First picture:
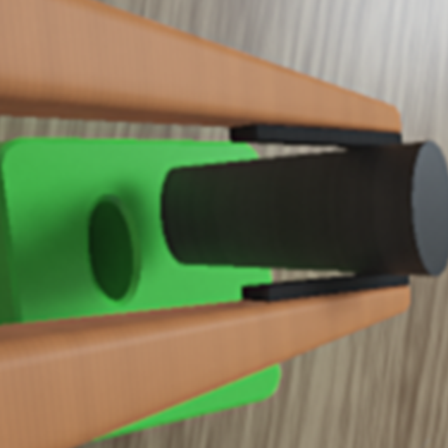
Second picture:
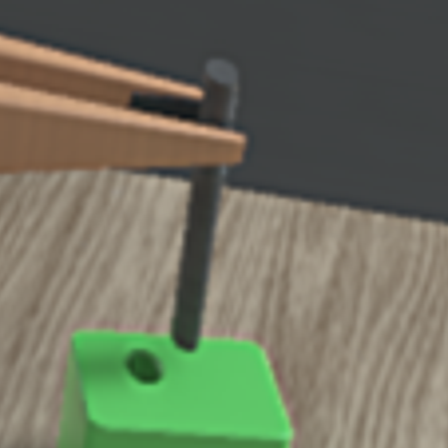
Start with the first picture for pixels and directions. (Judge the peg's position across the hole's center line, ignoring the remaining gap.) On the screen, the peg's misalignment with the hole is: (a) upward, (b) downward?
(a) upward
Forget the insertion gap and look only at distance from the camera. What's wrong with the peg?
Too far from the camera.
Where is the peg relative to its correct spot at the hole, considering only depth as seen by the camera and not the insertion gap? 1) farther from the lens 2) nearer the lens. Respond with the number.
1
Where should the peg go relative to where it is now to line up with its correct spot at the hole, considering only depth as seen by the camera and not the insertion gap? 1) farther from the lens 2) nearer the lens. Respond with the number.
2
